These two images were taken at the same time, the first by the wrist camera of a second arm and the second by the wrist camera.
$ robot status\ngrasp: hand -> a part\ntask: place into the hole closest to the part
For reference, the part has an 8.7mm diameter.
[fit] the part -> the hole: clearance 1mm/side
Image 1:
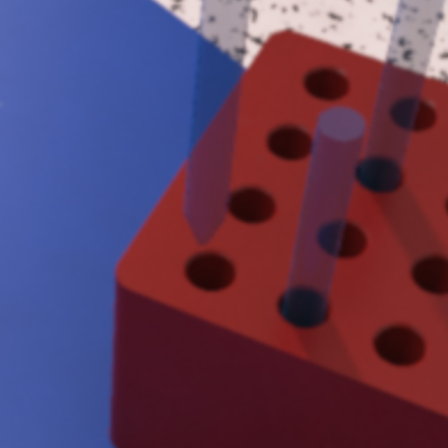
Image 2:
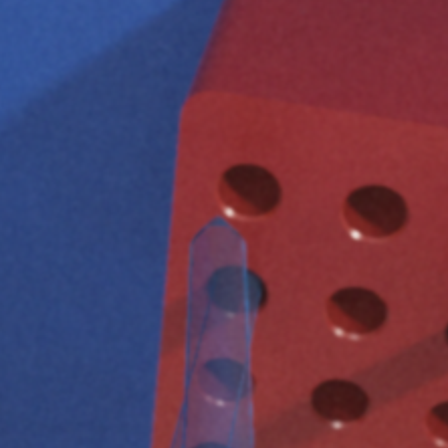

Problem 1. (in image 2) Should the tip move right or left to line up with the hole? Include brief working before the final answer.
Tip at (217, 221), hole at (248, 192)
Gap along the axis ≈ 11.6 mm
Pushed straight in, it lands at (228, 182)
Its miss has a component of 21.7 px left
Scale that way ≈ 5.85 px/mm
Offset = 21.7 / 5.85 = 3.7 mm
=> Right

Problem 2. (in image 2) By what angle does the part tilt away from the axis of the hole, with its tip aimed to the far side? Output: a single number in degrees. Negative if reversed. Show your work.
Tip at (217, 221)
30 mm back along its center line: (217, 340)
If it were straight, that would be at (183, 347)
The difference has a component of 13.4 px to the near side
At about 5.52 px/mm, that's 13.4 / 5.52 = 2.4 mm
Its tail end leans asin(2.4 / 30) = 5° that way, so its tip points to the far side
=> +5

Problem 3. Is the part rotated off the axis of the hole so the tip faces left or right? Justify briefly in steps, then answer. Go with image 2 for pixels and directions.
Tip at (217, 221)
30 mm back along its center line: (217, 340)
If it were straight, that would be at (183, 347)
The difference has a component of 31.5 px right
At about 7.23 px/mm, that's 31.5 / 7.23 = 4.4 mm
Its tail end leans asin(4.4 / 30) = 8° that way, so its tip points left
=> Left
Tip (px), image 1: (202, 242)
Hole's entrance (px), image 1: (211, 270)
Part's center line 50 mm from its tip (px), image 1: (223, 24)
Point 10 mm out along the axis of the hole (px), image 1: (215, 238)
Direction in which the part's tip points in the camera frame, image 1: [-0.01, 0.66, 0.75]
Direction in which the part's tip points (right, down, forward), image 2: [0.00, -0.40, 0.92]
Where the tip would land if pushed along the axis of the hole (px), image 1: (198, 279)

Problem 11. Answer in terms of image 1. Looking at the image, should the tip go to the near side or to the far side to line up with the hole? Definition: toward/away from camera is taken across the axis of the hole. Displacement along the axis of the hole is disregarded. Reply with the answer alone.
Far side
